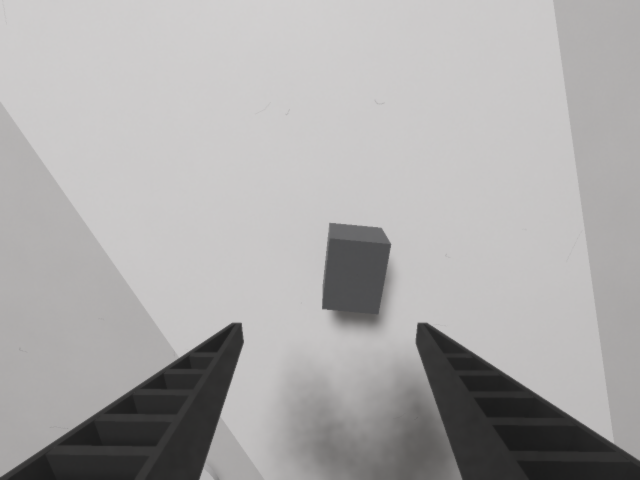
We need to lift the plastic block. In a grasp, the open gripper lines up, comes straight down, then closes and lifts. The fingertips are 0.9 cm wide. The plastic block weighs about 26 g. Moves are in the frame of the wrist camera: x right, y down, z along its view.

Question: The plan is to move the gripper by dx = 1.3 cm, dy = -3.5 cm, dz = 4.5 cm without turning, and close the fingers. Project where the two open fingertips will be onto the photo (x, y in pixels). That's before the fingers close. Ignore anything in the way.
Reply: (290, 238) and (412, 237)

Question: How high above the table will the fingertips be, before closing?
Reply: 1.0 cm

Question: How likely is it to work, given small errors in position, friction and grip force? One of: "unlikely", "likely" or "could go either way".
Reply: likely

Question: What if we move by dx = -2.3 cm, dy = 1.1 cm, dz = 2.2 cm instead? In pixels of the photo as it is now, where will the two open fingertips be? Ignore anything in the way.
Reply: (203, 341) and (347, 341)

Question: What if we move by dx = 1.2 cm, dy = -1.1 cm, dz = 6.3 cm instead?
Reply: (292, 279) and (402, 279)
